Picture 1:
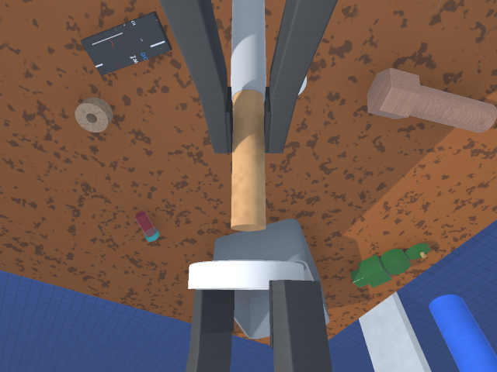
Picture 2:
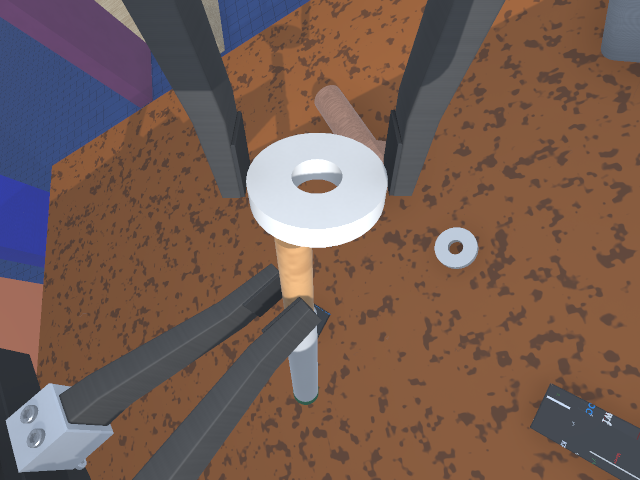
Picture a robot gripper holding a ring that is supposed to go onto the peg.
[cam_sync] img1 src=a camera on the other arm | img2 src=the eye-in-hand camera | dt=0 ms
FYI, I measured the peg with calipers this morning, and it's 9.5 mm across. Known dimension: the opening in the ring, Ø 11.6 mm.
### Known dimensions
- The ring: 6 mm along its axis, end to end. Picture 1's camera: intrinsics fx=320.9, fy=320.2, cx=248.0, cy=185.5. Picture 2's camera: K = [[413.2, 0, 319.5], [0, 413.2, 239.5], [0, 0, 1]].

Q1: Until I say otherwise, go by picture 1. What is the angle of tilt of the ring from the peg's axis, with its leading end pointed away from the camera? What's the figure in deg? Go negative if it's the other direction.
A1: 0
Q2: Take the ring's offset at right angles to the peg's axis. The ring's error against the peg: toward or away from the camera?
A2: Away
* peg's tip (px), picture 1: (248, 227)
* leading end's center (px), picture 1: (246, 265)
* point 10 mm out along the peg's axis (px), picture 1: (248, 265)
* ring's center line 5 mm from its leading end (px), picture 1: (246, 283)
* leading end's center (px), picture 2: (317, 195)
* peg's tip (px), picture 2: (292, 233)
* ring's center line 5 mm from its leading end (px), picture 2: (317, 180)
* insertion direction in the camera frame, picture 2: [0.00, 0.63, 0.77]
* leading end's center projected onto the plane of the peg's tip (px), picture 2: (317, 222)
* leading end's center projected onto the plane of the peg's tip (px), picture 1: (246, 232)
